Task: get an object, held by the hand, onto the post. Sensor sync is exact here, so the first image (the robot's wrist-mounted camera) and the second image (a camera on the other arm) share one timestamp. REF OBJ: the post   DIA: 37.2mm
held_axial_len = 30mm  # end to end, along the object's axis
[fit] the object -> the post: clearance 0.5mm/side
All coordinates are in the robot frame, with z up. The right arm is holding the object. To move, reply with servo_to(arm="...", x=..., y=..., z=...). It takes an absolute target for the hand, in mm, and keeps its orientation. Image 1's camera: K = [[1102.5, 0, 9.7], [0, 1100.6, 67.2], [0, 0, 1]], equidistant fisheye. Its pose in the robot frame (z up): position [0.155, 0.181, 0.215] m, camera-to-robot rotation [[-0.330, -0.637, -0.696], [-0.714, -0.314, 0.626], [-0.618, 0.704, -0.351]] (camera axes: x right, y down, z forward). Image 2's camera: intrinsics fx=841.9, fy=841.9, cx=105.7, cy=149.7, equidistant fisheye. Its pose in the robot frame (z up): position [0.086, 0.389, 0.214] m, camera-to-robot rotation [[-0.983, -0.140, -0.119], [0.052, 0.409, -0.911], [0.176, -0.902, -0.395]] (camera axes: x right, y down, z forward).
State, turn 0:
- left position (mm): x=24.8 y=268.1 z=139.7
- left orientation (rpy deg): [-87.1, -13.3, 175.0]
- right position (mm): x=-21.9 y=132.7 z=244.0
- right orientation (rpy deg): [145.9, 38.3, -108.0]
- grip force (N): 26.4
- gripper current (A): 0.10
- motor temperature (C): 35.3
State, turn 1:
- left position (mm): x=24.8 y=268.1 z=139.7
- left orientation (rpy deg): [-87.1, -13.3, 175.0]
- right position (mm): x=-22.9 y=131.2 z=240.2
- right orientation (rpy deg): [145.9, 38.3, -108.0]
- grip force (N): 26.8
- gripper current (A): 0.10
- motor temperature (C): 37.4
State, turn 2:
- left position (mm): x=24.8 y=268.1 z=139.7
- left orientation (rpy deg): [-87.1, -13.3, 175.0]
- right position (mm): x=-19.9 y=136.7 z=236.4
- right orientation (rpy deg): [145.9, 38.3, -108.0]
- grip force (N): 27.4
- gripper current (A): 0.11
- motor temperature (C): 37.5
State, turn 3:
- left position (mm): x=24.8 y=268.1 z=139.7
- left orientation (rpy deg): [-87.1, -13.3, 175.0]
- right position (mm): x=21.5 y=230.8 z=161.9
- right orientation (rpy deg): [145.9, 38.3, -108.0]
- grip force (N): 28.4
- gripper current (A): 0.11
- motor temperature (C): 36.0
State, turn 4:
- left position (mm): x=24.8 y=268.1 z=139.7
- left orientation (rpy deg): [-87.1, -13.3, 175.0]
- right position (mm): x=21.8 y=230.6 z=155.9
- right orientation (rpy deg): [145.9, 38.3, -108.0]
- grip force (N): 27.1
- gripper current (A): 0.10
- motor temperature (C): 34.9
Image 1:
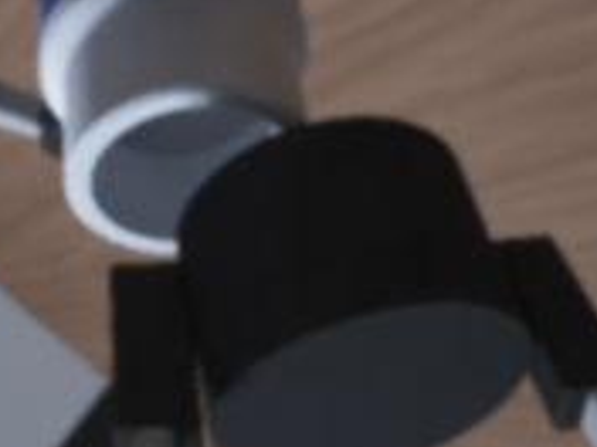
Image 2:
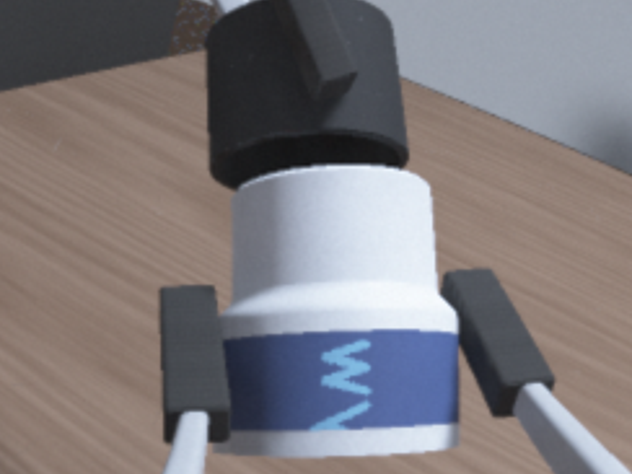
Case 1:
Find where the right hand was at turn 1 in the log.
x=-22.9 y=131.2 z=240.2
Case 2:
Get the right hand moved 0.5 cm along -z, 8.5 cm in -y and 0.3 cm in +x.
servo_to(arm="right", x=24.8, y=145.6, z=150.9)
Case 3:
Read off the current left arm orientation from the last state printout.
[-87.1, -13.3, 175.0]
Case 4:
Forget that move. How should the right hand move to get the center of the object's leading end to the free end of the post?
servo_to(arm="right", x=24.3, y=250.2, z=159.6)
